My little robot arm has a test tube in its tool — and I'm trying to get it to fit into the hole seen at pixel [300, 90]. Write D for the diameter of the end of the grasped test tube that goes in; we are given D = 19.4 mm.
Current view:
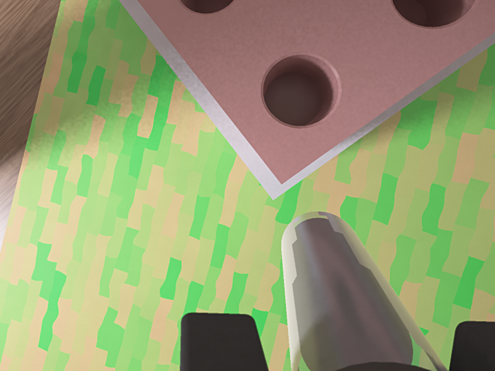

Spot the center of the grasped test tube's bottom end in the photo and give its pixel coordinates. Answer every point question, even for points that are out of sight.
(319, 246)

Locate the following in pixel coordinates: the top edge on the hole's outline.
(299, 54)

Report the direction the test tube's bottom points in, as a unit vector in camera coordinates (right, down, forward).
[0.25, -0.02, 0.97]

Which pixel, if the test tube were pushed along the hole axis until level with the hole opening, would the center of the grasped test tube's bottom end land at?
(316, 239)

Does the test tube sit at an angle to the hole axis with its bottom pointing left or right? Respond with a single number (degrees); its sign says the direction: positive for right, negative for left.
0.2

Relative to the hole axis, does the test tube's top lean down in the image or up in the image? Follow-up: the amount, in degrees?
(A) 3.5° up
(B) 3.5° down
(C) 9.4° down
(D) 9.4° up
B

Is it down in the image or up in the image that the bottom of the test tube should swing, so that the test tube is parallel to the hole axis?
Down

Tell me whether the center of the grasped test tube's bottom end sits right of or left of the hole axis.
Right

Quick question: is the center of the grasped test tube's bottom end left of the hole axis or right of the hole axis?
Right

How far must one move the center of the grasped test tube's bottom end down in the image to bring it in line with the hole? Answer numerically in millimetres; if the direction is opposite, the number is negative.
-42.3

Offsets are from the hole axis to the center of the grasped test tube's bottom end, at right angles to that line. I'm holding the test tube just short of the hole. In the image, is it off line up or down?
down
